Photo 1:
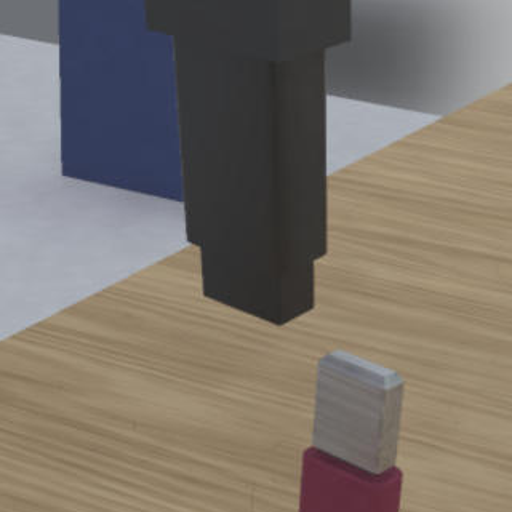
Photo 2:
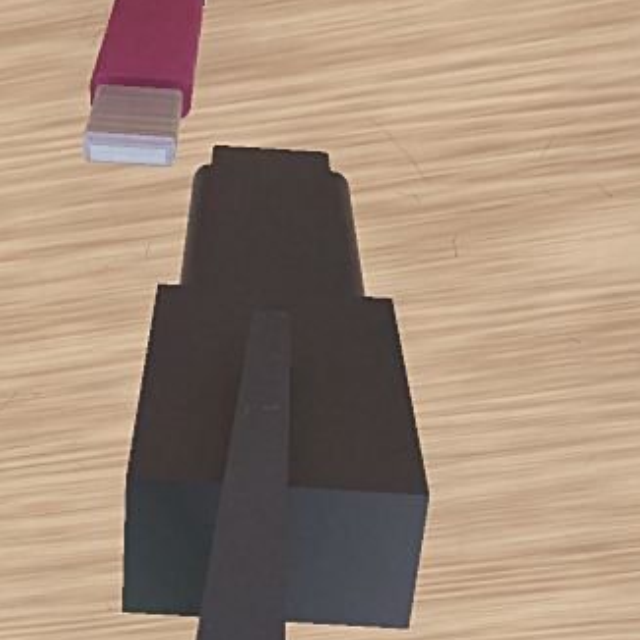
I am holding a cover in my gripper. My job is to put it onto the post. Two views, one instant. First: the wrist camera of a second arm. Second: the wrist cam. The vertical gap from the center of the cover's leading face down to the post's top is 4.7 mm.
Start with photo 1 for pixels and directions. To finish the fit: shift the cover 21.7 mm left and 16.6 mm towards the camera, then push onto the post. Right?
Not yet. That move goes the wrong way. Tilt the cover's back end 4° right and 5° away from the camera, pivoting on its leading end. Shift the cover 21.7 mm right and 16.6 mm towards the camera. Then slide it straight on.
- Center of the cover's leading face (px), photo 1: (258, 302)
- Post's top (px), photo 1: (361, 362)
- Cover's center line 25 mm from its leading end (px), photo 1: (254, 189)
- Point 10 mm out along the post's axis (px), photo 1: (365, 316)
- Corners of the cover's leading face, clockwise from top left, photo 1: (201, 296), (238, 278), (316, 308), (280, 327)
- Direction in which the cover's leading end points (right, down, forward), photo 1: [-0.03, 0.87, 0.50]
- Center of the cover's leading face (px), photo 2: (269, 174)
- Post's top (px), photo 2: (127, 154)
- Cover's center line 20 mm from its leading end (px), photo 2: (269, 226)
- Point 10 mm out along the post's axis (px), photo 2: (121, 183)
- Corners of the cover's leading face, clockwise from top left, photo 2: (212, 144), (329, 151), (324, 203), (209, 196)
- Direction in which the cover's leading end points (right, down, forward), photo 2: [0.01, -0.37, 0.93]
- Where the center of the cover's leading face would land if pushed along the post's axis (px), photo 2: (269, 160)
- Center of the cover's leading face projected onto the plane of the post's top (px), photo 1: (257, 323)

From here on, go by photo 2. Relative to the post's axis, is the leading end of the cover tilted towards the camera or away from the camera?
Away
